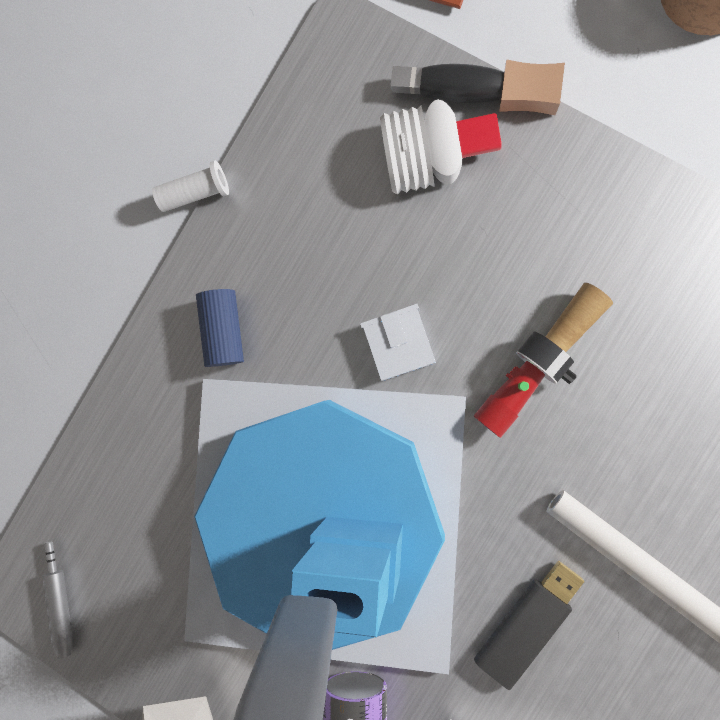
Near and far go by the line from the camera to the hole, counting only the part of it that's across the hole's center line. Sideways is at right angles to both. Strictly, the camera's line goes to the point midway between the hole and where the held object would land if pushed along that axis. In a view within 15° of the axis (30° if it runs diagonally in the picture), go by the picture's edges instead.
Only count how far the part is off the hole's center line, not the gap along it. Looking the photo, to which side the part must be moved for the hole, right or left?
Right

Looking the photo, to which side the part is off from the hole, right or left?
Left

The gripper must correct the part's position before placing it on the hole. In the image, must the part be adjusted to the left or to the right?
To the right

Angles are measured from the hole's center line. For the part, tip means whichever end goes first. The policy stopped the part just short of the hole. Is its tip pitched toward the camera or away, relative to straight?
Its tip is pitched away from the camera.

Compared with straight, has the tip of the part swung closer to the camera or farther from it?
farther

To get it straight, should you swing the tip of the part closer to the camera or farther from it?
closer

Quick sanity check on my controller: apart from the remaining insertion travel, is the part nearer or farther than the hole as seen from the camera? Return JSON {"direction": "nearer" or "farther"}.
{"direction": "nearer"}

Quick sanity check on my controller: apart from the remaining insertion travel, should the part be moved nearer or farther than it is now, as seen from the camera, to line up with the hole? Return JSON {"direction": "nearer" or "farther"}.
{"direction": "farther"}

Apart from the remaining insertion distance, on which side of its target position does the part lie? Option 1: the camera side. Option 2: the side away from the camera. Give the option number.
1

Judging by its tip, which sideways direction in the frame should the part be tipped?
Right
